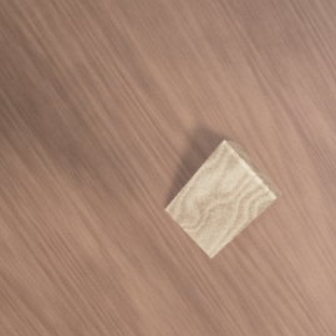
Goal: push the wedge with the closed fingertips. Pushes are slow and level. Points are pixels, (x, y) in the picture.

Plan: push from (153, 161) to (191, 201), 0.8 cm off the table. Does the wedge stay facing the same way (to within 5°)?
No.
